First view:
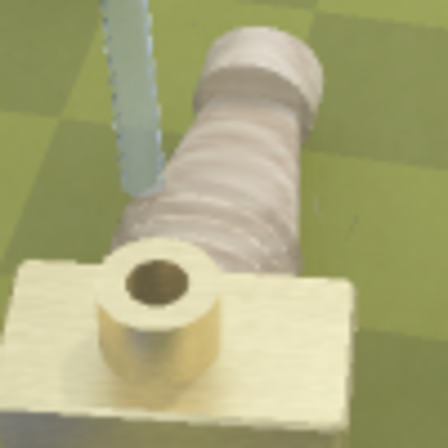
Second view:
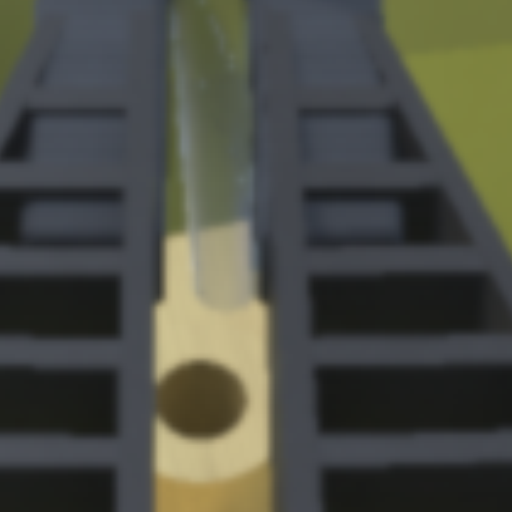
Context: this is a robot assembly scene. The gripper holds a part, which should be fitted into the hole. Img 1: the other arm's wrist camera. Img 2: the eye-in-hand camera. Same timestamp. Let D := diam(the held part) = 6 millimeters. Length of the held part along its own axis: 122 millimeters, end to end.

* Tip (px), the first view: (143, 184)
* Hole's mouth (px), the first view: (157, 283)
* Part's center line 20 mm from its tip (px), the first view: (131, 66)
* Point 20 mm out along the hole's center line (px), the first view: (152, 184)
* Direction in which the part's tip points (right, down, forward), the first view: [0.05, 0.71, 0.71]
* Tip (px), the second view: (225, 283)
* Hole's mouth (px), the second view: (200, 399)
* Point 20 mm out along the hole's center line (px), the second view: (202, 290)
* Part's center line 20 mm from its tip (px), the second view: (218, 163)
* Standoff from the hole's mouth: 21.8 mm
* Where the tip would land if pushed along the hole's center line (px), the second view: (221, 403)
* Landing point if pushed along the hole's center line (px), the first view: (149, 292)
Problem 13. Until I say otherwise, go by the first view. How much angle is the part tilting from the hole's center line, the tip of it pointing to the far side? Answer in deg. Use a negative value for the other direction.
-4
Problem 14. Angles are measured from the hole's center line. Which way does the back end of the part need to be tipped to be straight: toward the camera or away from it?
The back end needs to be tipped toward the camera.
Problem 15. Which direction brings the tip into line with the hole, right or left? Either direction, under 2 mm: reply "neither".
neither
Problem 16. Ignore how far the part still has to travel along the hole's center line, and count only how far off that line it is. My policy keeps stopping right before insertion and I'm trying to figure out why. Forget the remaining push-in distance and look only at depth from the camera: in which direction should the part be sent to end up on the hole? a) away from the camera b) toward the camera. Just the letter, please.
a
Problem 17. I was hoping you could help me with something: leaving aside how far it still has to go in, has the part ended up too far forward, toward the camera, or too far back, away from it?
forward
